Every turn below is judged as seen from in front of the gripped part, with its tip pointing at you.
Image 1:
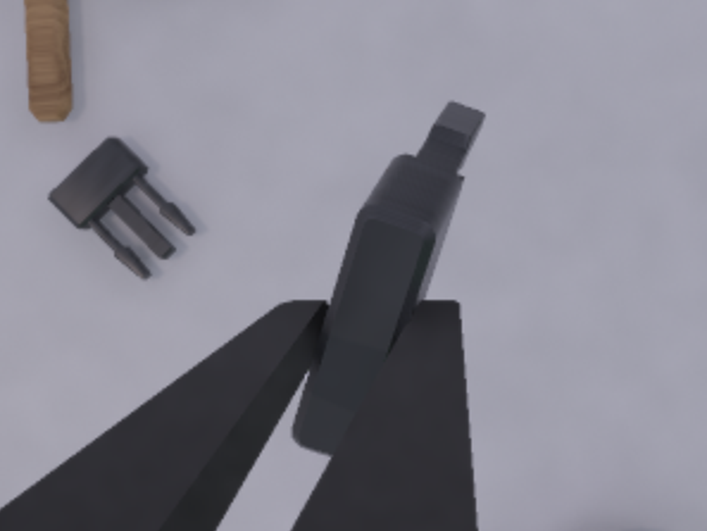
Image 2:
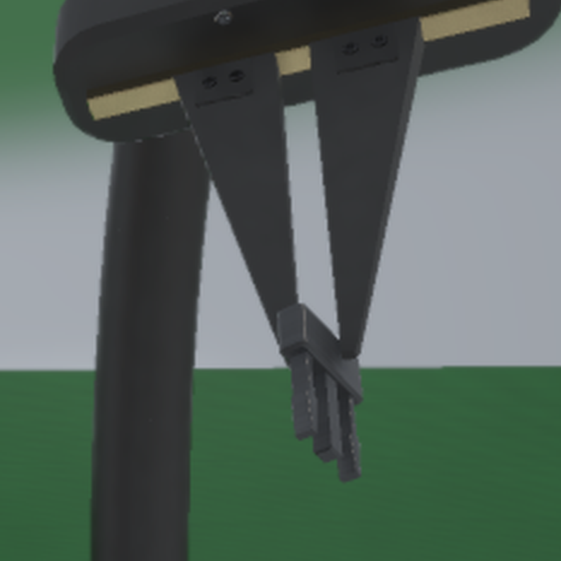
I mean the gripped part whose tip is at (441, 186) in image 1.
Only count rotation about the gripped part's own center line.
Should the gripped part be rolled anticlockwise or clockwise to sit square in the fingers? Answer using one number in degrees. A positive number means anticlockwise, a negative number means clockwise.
-21.1

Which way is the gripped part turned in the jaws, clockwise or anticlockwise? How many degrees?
anticlockwise, 21.1°
